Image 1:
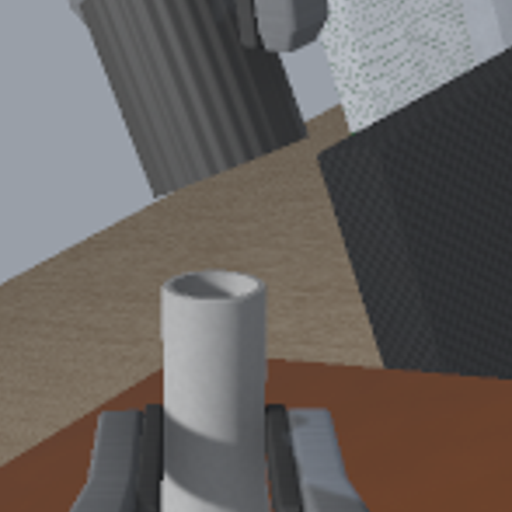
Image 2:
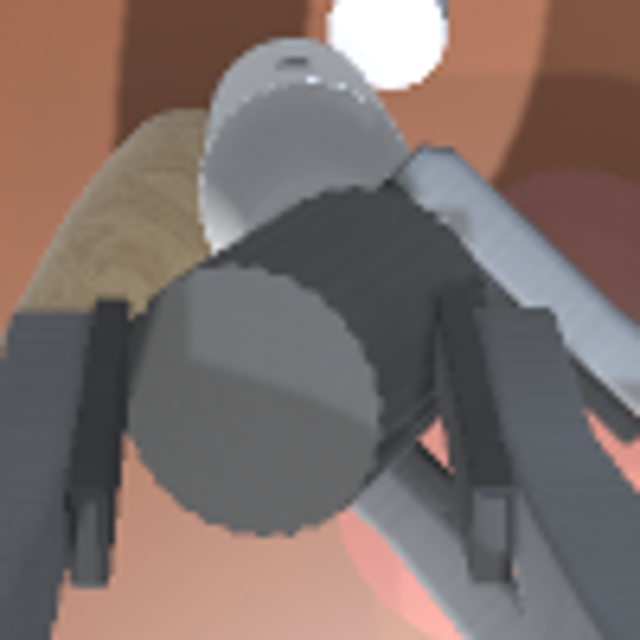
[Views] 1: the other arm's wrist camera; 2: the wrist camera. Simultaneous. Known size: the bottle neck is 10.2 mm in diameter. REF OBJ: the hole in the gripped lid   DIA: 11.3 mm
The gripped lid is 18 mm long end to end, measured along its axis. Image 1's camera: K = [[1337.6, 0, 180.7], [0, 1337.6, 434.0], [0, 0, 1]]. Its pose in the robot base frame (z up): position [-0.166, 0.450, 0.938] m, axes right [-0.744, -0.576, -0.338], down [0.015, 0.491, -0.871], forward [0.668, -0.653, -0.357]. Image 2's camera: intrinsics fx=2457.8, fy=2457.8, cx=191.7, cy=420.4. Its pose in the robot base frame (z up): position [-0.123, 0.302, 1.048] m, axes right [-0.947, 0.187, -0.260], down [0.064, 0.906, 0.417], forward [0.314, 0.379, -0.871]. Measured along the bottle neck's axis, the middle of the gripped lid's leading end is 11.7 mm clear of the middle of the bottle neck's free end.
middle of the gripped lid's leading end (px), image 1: [231, 167]
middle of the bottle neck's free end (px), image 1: [214, 284]
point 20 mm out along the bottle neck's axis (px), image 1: [214, 73]
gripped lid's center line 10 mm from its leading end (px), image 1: [192, 63]
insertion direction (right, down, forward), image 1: [0.01, 0.92, 0.40]
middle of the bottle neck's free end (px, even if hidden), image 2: [325, 282]
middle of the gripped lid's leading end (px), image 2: [367, 310]
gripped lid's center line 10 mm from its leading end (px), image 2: [305, 358]
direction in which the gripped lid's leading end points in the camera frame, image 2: [0.41, -0.31, 0.86]
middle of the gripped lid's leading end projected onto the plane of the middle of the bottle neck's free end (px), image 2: [359, 280]
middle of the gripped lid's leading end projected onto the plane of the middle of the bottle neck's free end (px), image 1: [230, 289]

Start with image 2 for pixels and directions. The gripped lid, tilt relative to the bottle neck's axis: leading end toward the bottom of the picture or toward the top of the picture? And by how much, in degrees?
up, 7 deg

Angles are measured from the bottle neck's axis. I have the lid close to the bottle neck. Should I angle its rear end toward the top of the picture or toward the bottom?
Top

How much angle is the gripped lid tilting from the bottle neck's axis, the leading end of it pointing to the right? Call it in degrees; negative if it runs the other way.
23

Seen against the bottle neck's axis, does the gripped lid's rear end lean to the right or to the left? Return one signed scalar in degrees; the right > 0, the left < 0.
-23

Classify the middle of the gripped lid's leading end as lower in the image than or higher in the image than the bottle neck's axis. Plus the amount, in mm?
higher, 0.1 mm

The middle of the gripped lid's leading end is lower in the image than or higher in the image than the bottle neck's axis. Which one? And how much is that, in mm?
higher, 0.1 mm
